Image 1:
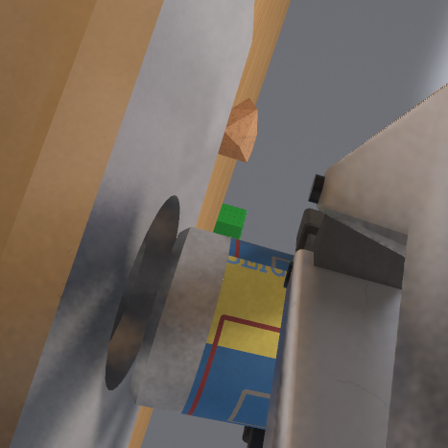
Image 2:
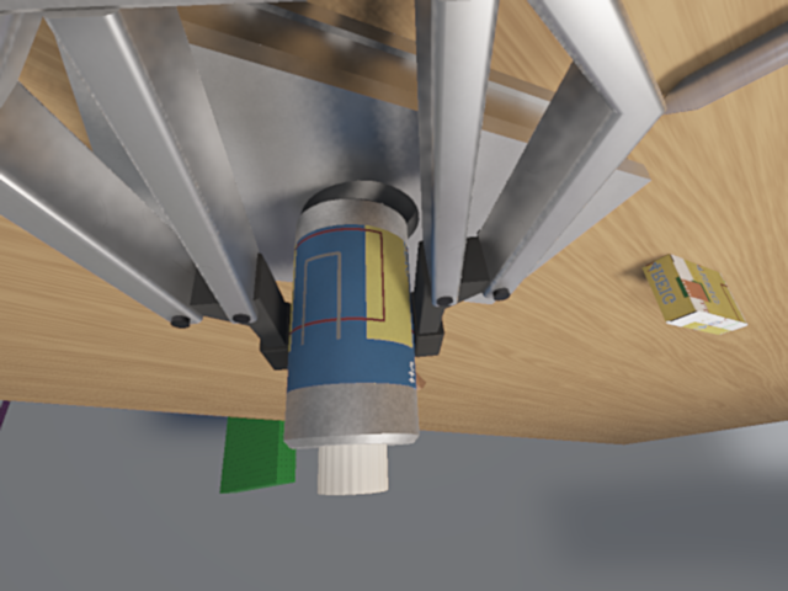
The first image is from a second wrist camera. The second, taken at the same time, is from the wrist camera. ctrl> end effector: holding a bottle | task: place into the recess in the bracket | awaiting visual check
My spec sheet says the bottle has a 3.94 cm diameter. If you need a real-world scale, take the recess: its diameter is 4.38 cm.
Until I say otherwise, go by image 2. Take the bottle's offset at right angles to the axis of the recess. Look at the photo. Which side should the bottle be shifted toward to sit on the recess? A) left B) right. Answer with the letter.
B
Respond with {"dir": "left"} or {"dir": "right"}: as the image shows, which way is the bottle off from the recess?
{"dir": "left"}
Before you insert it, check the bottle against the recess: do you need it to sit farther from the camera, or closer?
Farther
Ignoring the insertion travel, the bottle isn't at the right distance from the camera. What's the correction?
Move it farther from the camera.
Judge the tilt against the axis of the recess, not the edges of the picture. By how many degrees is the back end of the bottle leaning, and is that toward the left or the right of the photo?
2°, toward the left.
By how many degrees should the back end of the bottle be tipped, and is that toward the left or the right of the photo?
2°, toward the right.
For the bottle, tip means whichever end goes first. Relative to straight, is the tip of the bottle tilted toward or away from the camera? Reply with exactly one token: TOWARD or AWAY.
TOWARD
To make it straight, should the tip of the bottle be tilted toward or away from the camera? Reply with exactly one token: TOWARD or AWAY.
AWAY
